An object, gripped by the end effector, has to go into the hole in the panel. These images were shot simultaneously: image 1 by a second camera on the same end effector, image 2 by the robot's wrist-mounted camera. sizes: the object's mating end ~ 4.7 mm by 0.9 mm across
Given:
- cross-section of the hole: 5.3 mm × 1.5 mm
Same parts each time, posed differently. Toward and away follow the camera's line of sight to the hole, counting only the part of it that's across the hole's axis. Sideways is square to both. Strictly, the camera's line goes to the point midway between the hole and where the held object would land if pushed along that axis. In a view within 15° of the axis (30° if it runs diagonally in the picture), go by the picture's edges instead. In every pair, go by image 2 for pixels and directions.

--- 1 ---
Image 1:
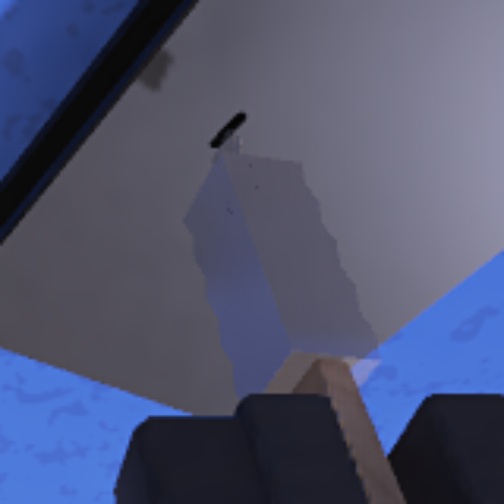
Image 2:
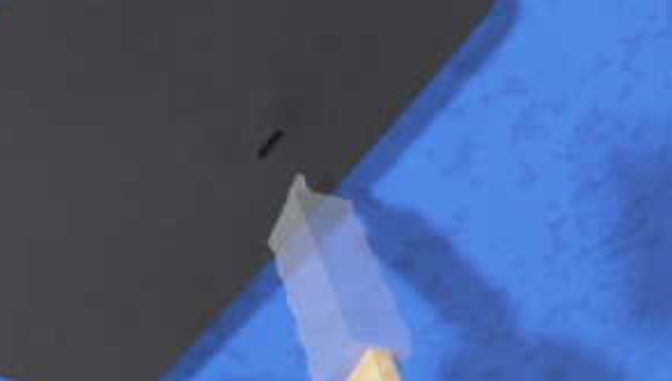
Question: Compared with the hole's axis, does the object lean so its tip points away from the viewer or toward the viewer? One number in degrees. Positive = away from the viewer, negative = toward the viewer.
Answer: 0

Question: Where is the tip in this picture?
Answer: (295, 185)

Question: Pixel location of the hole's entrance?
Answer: (271, 144)

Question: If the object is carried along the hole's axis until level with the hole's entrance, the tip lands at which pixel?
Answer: (284, 160)

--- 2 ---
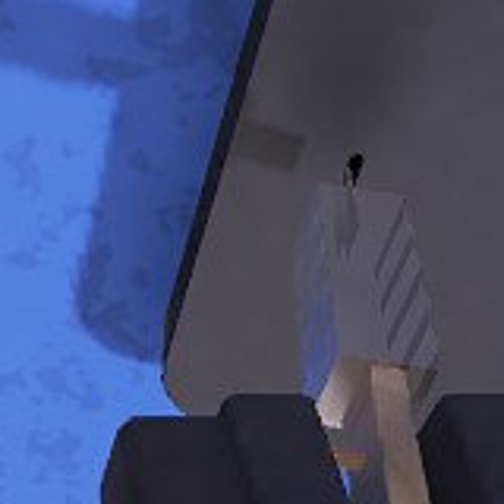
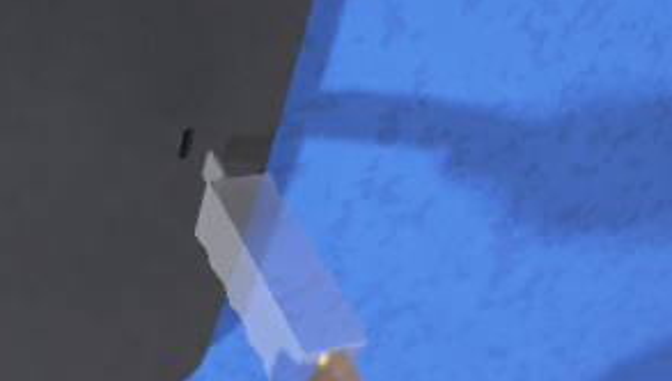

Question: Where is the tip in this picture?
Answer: (207, 163)

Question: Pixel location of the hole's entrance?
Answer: (186, 143)

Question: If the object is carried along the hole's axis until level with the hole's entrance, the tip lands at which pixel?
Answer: (197, 146)

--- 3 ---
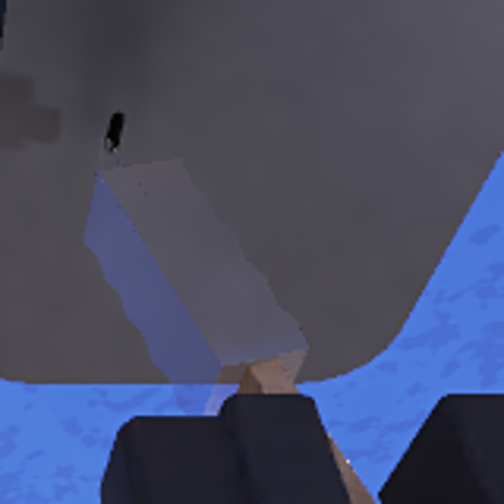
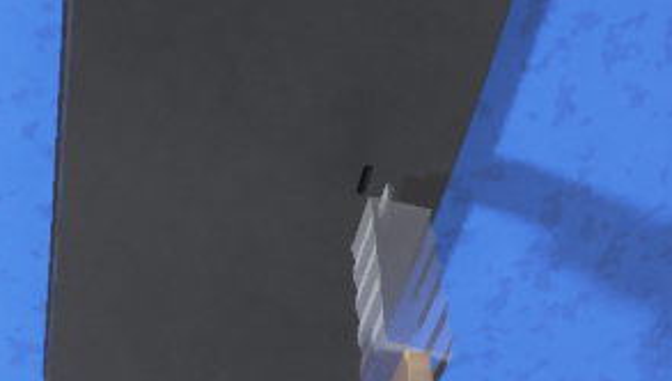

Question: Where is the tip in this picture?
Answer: (385, 195)

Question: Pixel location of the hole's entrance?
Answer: (364, 180)

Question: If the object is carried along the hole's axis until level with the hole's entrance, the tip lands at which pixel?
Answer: (377, 180)

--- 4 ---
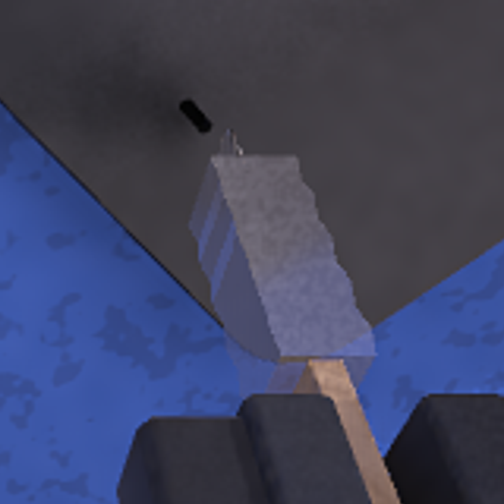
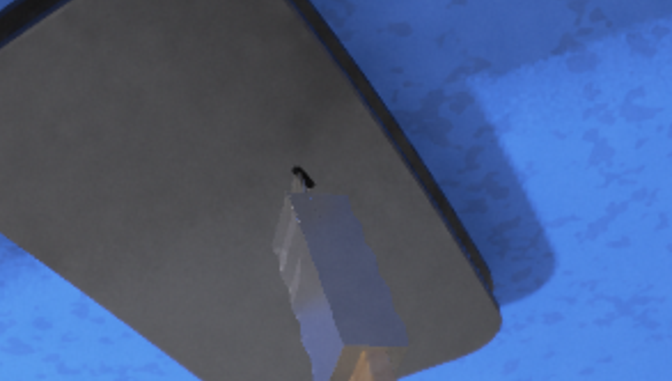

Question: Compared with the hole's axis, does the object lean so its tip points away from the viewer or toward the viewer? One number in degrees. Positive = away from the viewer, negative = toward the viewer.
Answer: +8

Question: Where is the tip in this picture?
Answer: (295, 185)

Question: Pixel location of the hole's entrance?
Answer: (303, 177)

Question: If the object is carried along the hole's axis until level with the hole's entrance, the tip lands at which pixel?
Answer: (292, 167)

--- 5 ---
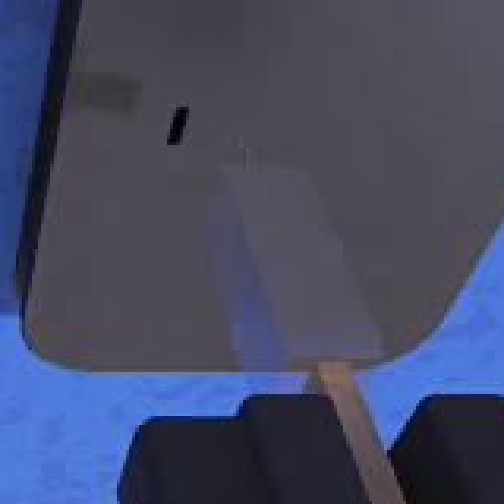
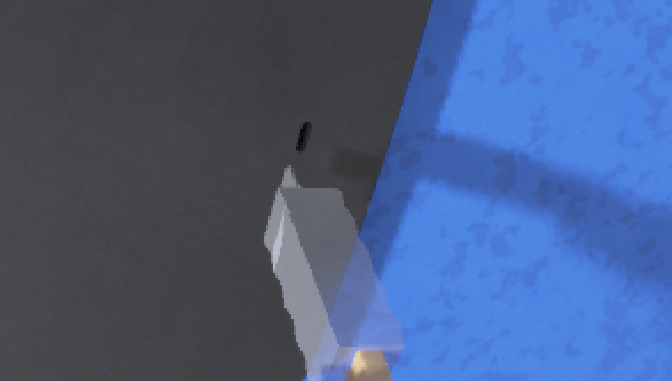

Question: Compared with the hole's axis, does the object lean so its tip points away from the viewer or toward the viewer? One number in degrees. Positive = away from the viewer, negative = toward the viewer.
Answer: -2

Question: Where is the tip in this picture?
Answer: (286, 178)

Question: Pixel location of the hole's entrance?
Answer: (303, 137)

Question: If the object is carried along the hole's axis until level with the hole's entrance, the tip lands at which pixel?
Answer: (273, 146)
